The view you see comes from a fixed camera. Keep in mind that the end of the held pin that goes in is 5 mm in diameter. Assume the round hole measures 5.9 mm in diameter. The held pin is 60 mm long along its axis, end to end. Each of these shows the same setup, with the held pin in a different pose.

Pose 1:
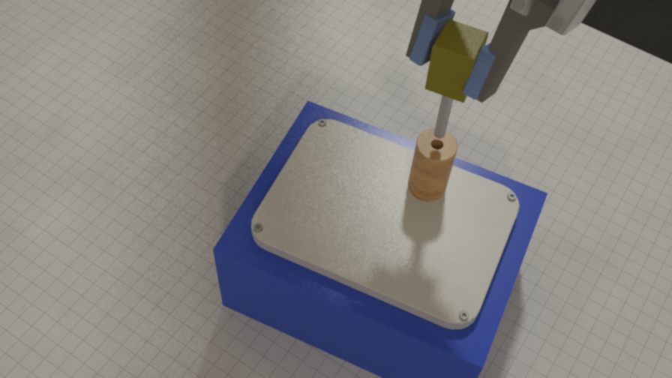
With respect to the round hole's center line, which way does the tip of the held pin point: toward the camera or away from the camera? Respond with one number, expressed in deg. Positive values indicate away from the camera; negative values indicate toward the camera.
0
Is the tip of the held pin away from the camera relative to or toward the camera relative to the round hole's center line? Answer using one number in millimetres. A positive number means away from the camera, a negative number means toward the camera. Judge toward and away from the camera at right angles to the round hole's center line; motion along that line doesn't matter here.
-0.3
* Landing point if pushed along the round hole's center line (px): [436, 144]
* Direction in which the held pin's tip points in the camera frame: [-0.03, 0.56, 0.83]
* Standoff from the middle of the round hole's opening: 7.5 mm

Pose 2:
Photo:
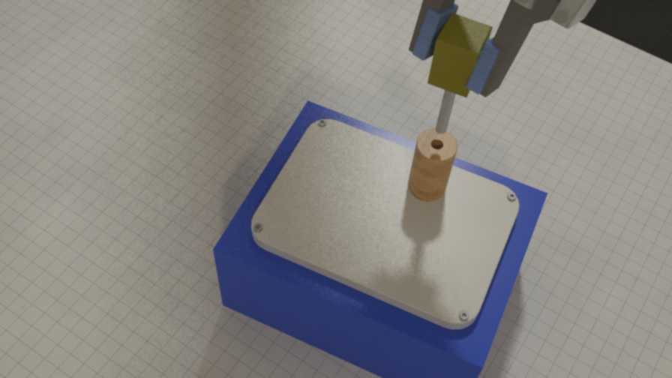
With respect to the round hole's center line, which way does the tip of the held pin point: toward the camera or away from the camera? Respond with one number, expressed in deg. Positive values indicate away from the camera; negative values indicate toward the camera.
0
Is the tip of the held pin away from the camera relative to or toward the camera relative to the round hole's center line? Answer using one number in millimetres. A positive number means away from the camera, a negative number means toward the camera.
0.0
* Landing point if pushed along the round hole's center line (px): [437, 144]
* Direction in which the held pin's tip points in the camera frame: [-0.04, 0.56, 0.83]
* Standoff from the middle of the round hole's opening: 10.6 mm

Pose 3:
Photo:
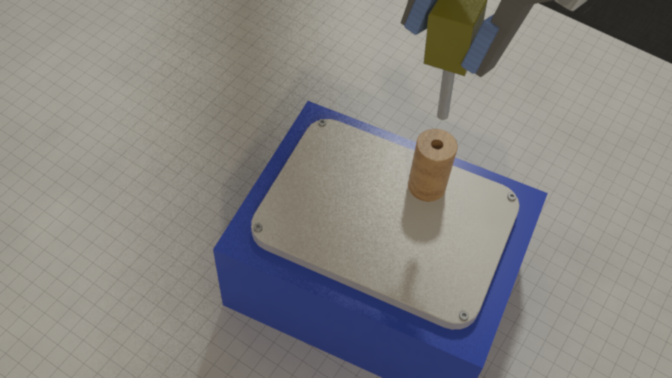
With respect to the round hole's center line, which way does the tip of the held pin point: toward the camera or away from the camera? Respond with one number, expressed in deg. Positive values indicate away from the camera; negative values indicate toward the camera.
-2
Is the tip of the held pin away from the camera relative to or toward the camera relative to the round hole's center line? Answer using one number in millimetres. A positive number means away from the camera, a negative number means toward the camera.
-3.2
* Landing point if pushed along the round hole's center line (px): [434, 149]
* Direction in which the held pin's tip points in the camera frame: [0.01, 0.60, 0.80]
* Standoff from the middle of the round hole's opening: 23.8 mm

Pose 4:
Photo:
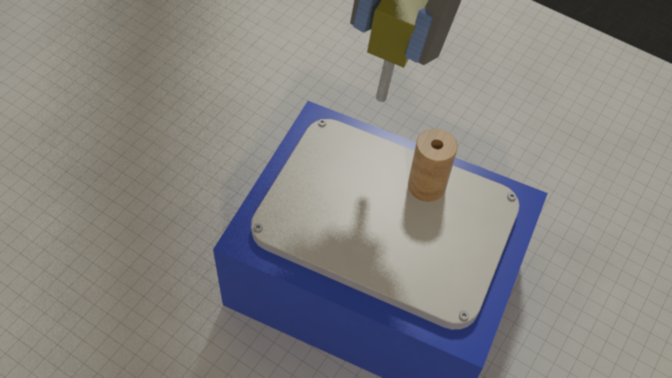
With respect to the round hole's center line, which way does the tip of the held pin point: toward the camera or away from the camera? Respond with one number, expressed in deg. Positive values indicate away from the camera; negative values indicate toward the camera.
+2
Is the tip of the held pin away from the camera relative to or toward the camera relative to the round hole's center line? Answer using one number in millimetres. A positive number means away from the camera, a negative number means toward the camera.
+13.4
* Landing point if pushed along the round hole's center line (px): [379, 110]
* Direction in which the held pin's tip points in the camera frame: [-0.10, 0.52, 0.85]
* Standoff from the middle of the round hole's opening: 8.9 mm

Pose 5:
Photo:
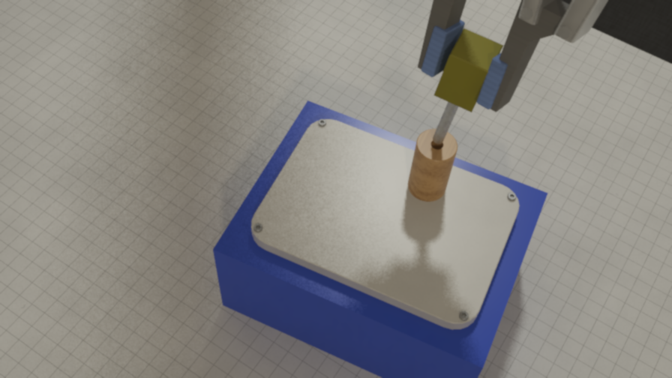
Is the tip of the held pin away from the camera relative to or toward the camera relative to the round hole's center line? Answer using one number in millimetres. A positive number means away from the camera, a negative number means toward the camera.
+0.1
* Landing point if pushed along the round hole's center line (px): [436, 144]
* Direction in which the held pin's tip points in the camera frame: [-0.15, 0.53, 0.83]
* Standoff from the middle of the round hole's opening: 3.2 mm

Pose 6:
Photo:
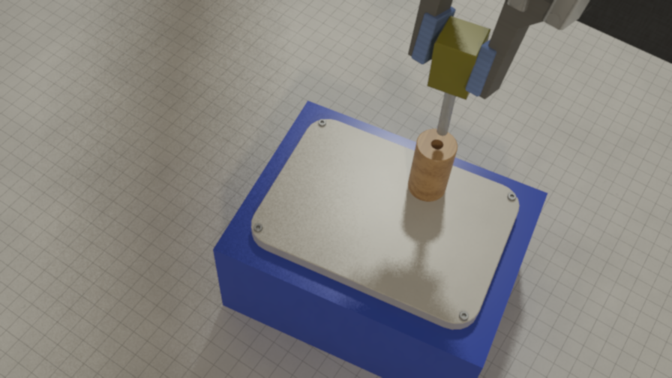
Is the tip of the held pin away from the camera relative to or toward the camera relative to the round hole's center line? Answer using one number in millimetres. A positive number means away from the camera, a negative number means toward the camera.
+0.9
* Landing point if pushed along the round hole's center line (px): [439, 143]
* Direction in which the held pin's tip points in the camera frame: [-0.02, 0.56, 0.83]
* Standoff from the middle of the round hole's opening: 8.4 mm

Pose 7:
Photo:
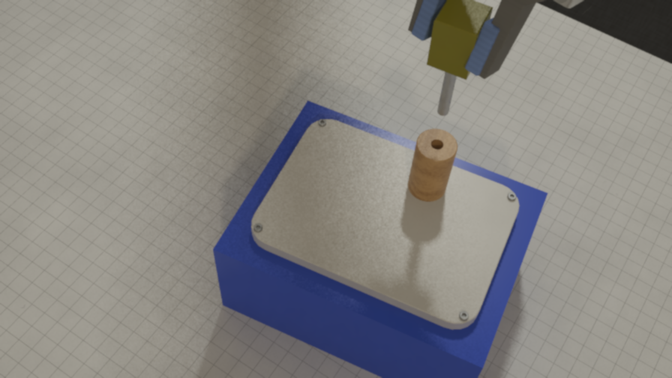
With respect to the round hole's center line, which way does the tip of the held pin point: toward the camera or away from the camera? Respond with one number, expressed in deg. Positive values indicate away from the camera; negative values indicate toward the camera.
+2
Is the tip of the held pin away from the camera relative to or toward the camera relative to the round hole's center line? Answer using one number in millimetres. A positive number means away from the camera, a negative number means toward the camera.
+3.4
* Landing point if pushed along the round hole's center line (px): [436, 138]
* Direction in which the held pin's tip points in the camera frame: [-0.02, 0.53, 0.85]
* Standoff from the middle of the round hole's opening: 18.9 mm

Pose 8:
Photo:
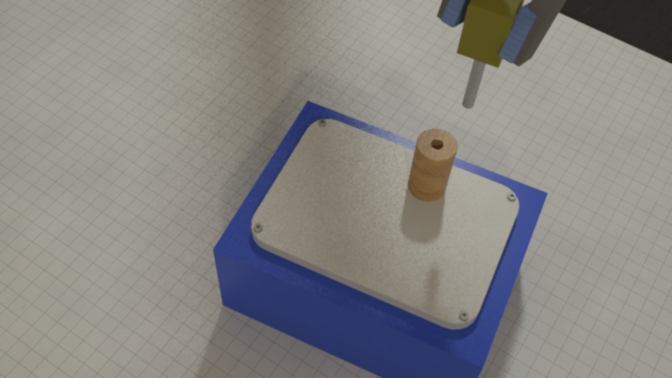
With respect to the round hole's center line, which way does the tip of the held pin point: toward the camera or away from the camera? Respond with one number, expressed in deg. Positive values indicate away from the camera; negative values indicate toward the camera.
0
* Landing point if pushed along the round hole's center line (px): [455, 146]
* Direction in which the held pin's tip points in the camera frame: [-0.04, 0.56, 0.83]
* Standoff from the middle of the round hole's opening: 29.3 mm
